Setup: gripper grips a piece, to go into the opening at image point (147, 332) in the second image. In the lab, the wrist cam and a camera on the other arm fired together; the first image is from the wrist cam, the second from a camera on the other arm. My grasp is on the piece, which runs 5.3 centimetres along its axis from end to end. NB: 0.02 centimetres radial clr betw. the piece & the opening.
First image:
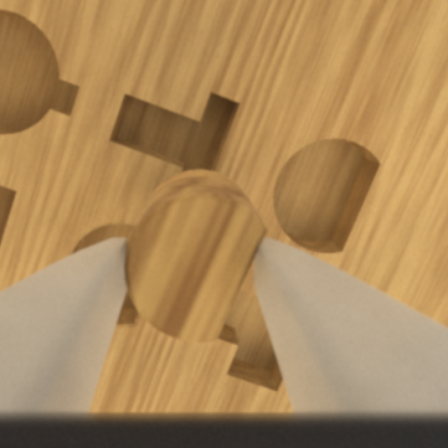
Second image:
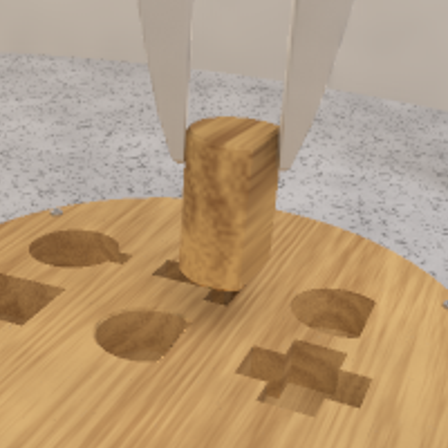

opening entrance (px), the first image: x=119, y=276
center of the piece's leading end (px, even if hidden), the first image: x=198, y=227
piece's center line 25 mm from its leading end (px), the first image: x=199, y=245
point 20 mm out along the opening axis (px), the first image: x=112, y=293
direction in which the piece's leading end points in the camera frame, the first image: [0.00, -0.25, 0.97]
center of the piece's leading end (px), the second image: x=228, y=269
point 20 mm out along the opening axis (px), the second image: x=149, y=282
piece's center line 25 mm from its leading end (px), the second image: x=234, y=206
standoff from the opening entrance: 17 mm
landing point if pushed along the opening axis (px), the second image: x=224, y=310
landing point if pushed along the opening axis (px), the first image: x=198, y=217
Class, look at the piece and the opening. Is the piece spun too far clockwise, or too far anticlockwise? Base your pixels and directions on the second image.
clockwise
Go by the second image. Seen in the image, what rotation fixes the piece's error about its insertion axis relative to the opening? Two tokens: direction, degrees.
anticlockwise 3
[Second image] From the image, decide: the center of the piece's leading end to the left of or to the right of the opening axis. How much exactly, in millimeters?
right, 27 mm
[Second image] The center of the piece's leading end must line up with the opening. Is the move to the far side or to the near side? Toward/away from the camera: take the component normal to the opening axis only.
near side
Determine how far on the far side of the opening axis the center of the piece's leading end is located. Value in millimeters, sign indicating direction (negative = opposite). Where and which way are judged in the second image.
+20
